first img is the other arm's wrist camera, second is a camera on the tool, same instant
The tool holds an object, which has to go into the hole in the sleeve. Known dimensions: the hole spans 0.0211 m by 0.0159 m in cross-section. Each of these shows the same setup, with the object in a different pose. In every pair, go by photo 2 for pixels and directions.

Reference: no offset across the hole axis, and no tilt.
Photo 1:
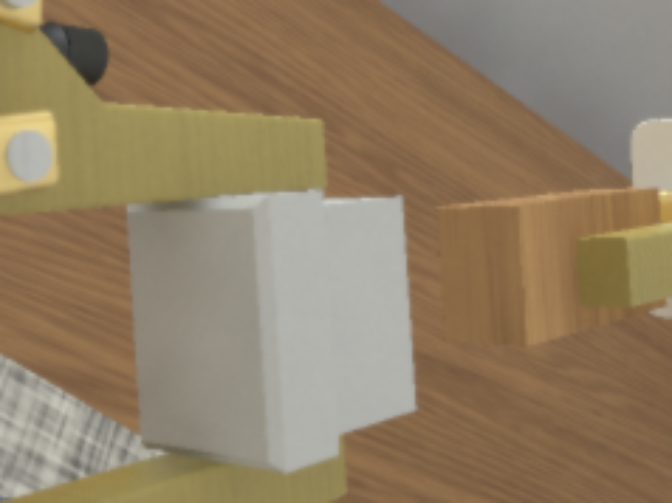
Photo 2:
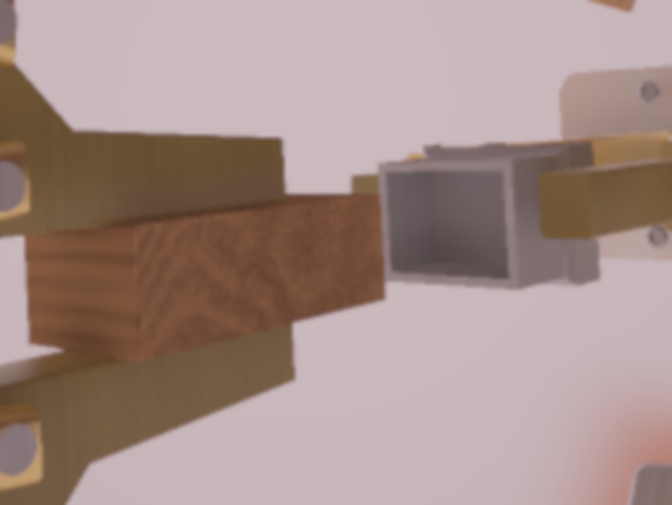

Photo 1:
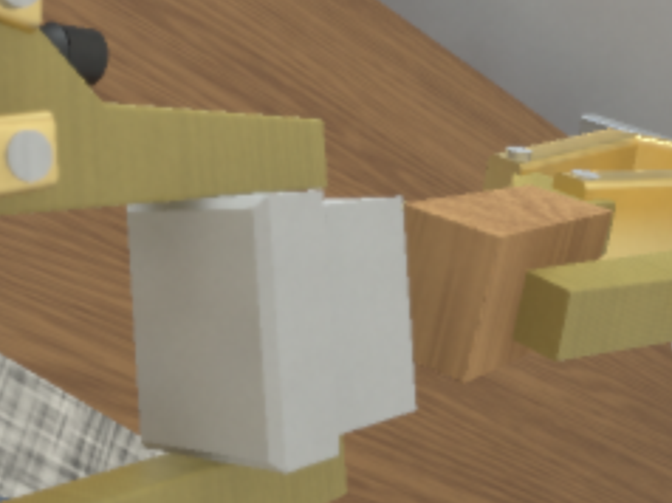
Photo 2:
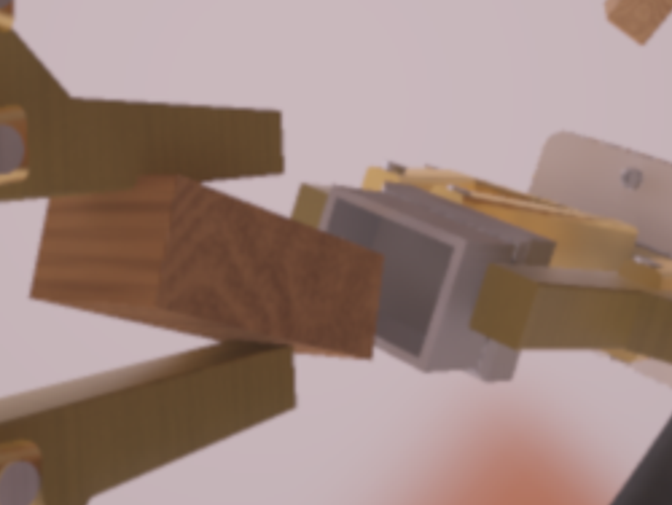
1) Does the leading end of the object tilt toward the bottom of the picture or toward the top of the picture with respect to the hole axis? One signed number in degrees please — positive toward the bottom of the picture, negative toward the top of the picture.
9
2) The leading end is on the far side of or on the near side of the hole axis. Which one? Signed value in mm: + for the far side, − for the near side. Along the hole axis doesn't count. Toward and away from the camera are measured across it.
1.3
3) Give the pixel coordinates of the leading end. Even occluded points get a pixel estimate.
(318, 303)
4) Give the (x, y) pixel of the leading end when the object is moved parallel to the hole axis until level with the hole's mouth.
(368, 304)
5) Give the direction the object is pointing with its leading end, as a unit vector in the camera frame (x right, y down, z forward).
[0.58, 0.31, 0.76]
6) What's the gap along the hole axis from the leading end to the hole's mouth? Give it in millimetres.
11.4 mm

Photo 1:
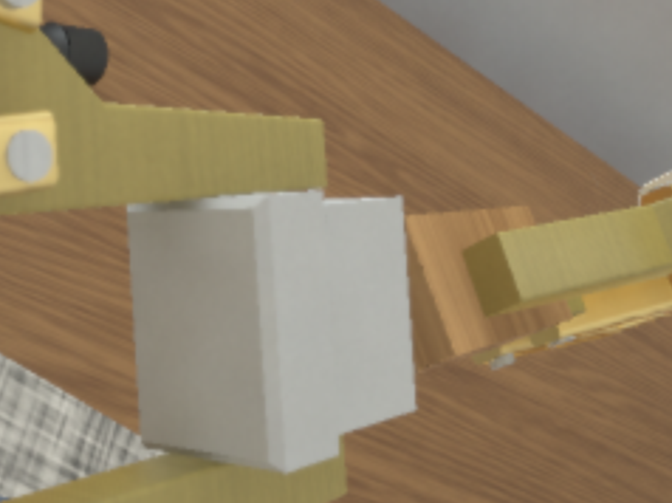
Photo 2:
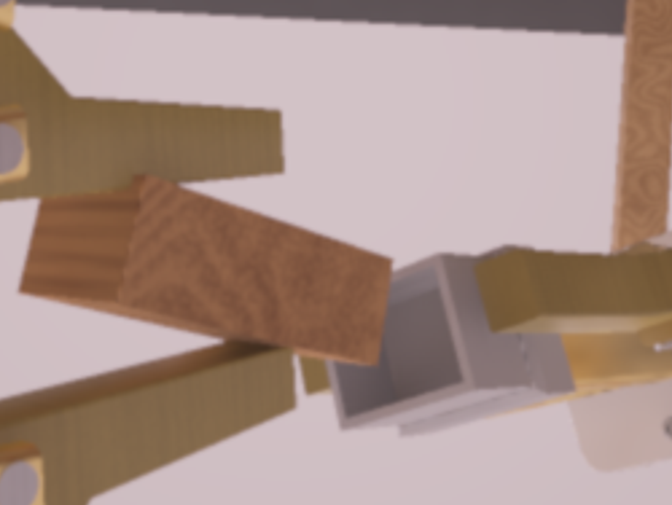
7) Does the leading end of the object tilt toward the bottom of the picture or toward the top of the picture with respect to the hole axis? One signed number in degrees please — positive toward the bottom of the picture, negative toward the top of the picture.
10
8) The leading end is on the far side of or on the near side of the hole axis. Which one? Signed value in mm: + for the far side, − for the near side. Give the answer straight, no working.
-0.8
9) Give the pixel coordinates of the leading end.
(331, 306)
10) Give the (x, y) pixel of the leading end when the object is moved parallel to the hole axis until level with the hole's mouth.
(392, 308)
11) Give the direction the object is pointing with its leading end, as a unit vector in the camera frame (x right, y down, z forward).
[0.69, 0.31, 0.66]
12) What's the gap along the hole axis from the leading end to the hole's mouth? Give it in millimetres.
13.0 mm

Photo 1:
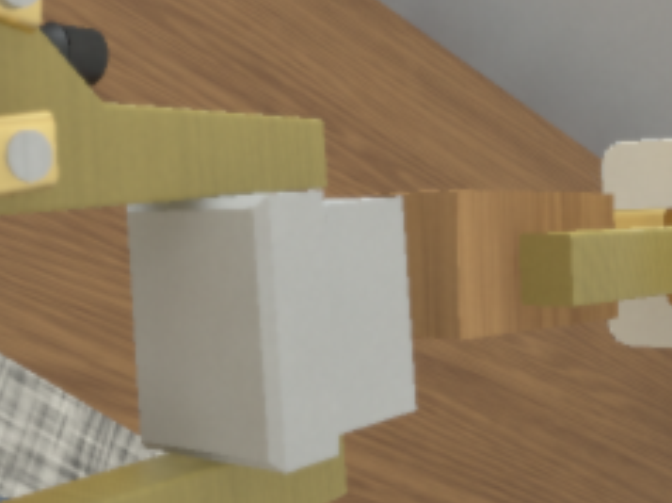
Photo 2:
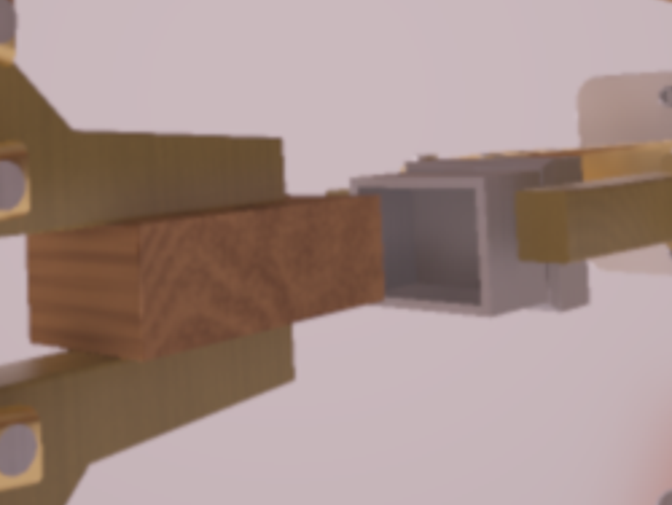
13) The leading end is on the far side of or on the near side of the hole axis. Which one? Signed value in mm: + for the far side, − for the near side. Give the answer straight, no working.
2.4
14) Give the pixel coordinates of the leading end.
(325, 245)
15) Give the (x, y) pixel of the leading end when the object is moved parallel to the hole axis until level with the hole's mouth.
(400, 232)
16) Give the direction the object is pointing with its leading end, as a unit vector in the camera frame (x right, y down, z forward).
[0.65, -0.01, 0.76]
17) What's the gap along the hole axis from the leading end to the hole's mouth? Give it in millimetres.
15.8 mm

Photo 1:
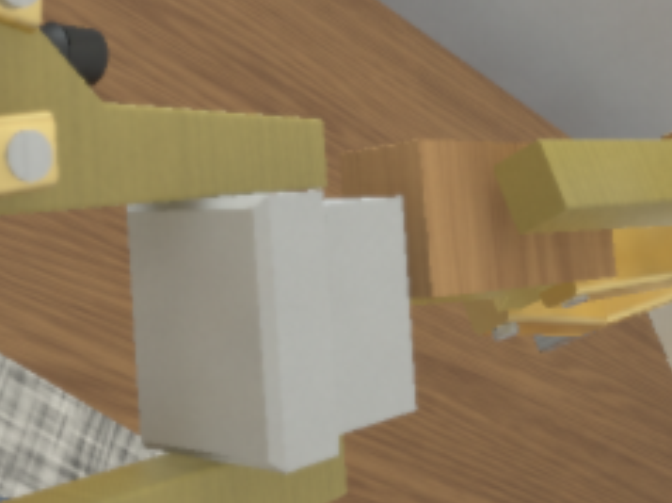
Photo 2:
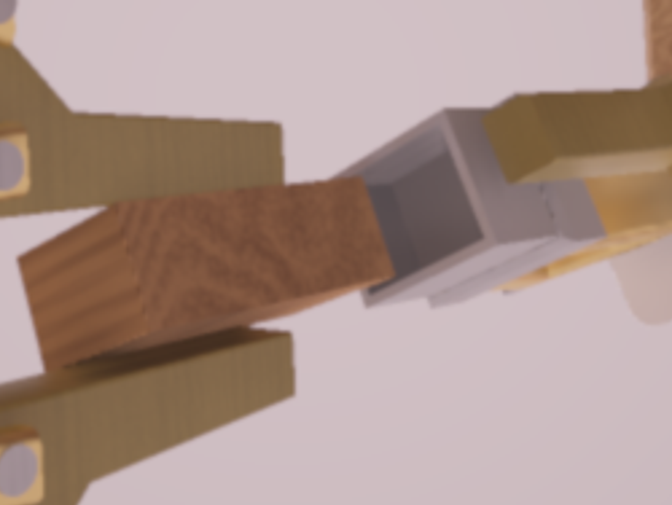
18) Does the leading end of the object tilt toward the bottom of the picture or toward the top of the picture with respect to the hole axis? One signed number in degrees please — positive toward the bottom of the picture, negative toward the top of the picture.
-2
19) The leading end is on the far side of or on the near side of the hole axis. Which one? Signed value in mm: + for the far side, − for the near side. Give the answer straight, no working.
8.1
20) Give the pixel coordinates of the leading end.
(327, 247)
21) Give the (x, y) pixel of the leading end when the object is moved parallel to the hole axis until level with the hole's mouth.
(361, 242)
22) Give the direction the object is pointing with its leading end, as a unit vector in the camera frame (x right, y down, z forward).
[0.66, -0.02, 0.75]
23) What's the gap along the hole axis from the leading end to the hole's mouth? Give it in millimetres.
6.8 mm

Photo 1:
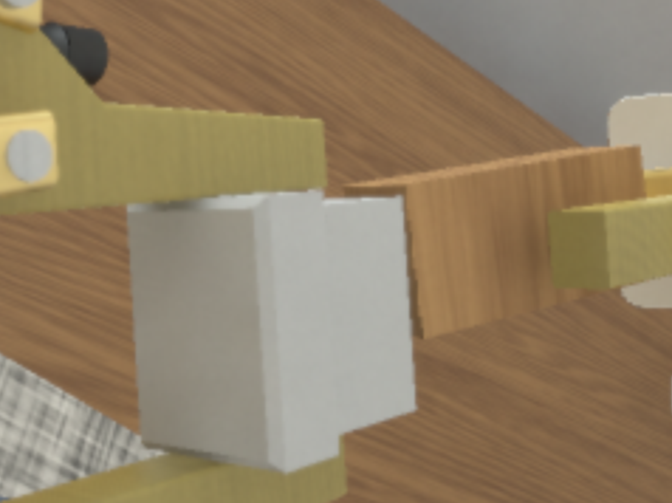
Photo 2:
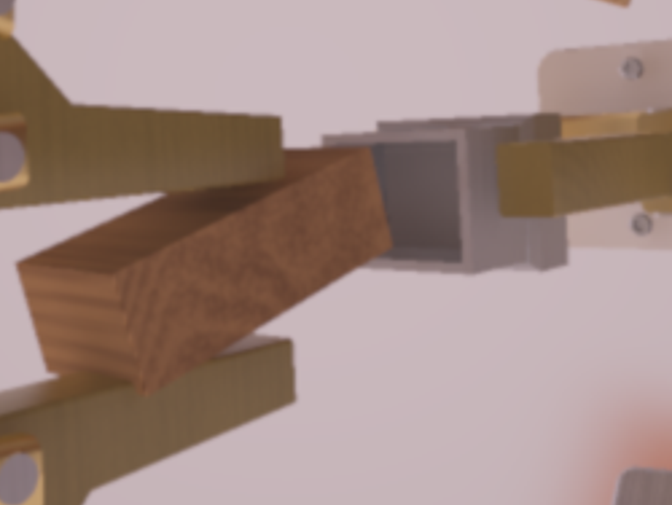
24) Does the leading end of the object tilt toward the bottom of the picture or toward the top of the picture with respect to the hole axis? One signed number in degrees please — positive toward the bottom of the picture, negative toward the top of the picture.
-15
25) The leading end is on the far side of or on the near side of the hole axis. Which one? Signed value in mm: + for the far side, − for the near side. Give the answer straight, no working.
3.8
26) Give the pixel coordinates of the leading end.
(328, 195)
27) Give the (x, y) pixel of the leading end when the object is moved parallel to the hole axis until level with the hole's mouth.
(368, 190)
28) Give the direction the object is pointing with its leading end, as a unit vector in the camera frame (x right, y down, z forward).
[0.68, -0.28, 0.68]
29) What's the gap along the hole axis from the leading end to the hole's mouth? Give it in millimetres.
8.9 mm
